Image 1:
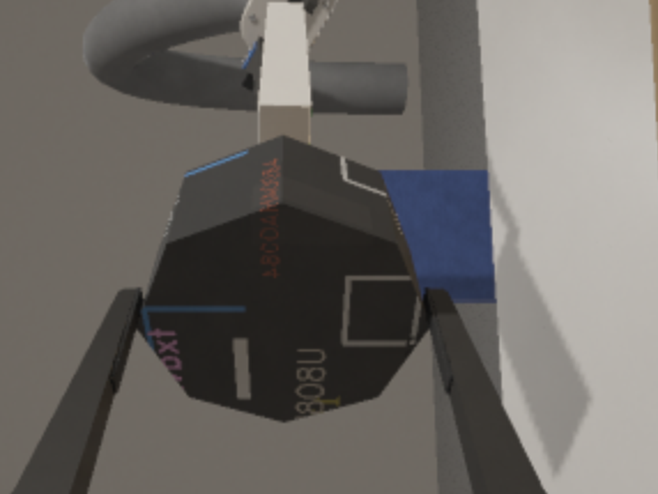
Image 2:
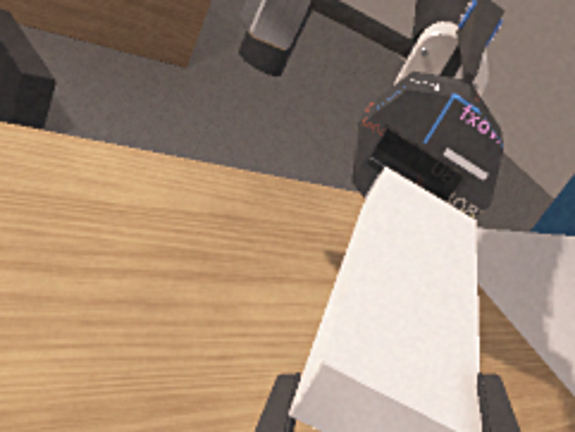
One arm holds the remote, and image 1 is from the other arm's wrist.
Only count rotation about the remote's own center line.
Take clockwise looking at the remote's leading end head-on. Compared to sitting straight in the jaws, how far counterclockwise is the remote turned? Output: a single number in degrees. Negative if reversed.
29.7
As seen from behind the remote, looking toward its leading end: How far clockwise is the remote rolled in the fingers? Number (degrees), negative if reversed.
29.7
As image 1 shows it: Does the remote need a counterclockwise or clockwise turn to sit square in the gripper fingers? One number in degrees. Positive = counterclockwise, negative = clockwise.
-29.7
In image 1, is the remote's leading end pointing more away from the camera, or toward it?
toward
